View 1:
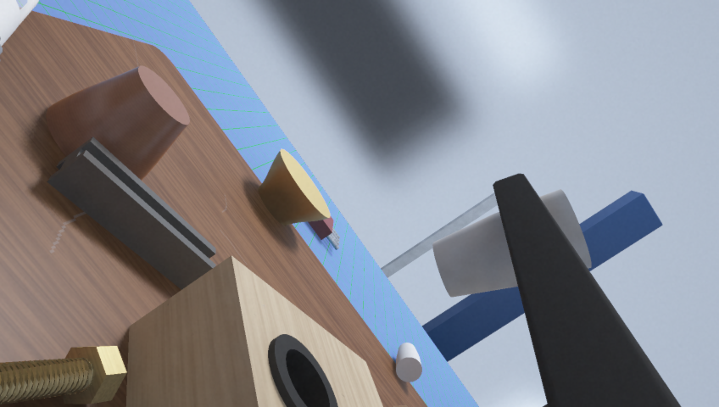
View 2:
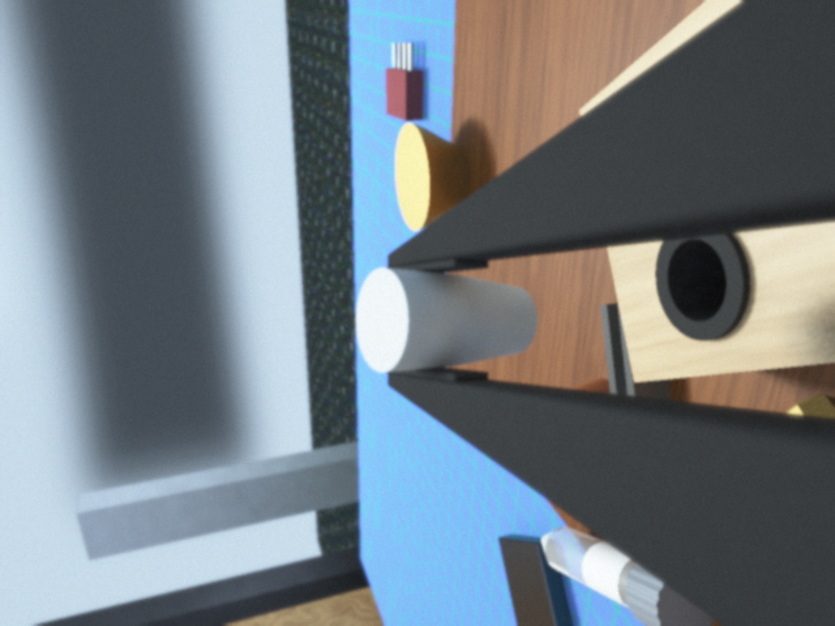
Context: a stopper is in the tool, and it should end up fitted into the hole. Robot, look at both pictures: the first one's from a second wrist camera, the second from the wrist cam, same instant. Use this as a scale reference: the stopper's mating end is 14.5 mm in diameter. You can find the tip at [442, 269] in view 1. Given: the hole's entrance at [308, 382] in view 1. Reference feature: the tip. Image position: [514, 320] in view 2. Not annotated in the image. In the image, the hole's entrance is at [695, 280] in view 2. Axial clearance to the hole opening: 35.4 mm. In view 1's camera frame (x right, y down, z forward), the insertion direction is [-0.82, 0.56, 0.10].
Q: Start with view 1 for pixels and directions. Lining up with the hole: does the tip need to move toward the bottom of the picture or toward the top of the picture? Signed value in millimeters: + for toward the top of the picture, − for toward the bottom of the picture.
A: -4.1
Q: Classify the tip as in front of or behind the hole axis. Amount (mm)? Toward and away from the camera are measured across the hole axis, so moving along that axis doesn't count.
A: 0.3 mm behind
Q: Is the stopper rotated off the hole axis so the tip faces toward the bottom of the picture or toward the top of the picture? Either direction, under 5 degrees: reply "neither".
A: up
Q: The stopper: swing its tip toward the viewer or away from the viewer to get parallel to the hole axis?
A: toward
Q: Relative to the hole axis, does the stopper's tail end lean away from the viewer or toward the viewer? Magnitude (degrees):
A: 6 degrees toward
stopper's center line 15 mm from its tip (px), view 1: [517, 246]
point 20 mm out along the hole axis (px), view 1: [389, 329]
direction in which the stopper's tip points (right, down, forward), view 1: [-0.91, 0.33, 0.24]
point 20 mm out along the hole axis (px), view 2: [600, 293]
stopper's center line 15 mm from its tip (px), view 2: [441, 320]
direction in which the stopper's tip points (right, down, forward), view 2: [0.84, 0.00, 0.55]
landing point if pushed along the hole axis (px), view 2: [685, 295]
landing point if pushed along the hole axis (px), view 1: [298, 364]
